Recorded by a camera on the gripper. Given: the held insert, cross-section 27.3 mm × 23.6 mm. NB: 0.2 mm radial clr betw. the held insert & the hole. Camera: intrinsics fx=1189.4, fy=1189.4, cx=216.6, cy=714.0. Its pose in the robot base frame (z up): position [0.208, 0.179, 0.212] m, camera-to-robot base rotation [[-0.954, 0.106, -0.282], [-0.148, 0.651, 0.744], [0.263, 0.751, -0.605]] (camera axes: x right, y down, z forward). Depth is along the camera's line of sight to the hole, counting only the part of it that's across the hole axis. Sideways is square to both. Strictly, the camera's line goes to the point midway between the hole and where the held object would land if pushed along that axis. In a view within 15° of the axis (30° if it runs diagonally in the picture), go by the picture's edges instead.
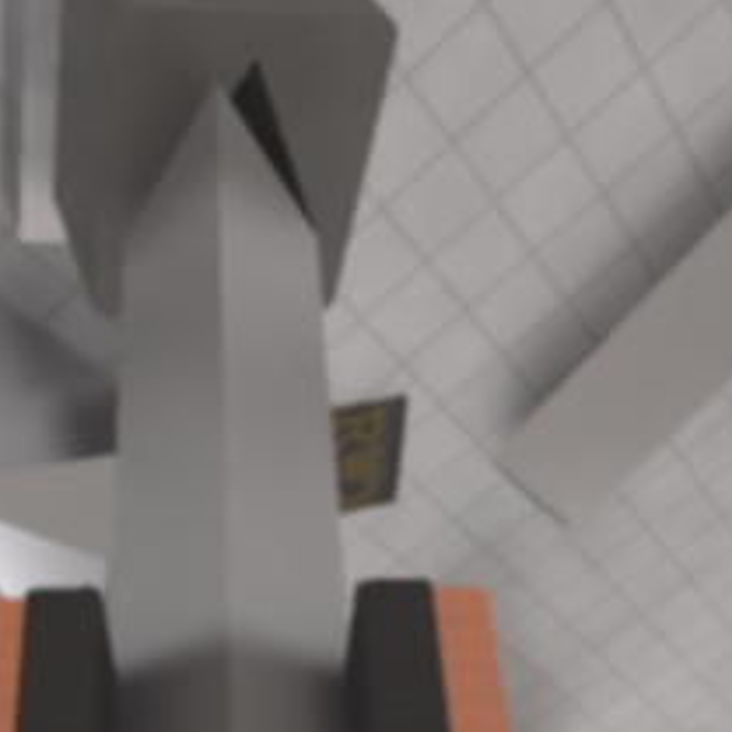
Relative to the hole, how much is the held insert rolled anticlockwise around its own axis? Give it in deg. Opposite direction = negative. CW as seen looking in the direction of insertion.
11
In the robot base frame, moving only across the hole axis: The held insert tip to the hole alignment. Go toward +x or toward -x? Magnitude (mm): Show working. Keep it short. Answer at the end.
Move to the right ≈ 2.7 mm, along [-0.80, -0.60, 0.00]
Move away from the viewer ≈ 4.5 mm, along [-0.60, 0.80, 0.00]
x: 2.7 × -0.8 + 4.5 × -0.6 = -4.9 mm
Final answer: 4.9 mm -x
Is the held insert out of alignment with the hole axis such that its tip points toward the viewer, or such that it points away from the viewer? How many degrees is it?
2° toward
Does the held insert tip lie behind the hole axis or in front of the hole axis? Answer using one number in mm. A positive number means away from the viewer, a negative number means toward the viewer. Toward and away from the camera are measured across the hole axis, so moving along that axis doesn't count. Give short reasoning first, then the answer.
Tip at (219, 185), hole at (237, 177)
Gap along the axis ≈ 6.8 mm
Pushed straight in, it lands at (206, 162)
Its miss has a component of 29.7 px toward the viewer
Scale that way ≈ 6.54 px/mm
Offset = 29.7 / 6.54 = 4.5 mm
Final answer: -4.5
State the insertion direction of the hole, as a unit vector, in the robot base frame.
[0.00, 0.00, -1.00]
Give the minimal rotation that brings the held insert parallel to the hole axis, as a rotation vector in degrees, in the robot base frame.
[11, -13, 0]
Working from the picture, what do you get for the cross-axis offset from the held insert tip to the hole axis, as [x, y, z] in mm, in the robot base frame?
[-4.9, 2.0, 0.0]
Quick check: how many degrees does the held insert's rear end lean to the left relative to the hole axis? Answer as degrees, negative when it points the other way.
17
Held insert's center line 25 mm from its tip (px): (221, 314)
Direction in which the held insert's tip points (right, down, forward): [-0.01, -0.87, 0.49]
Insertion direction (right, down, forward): [-0.26, -0.75, 0.61]
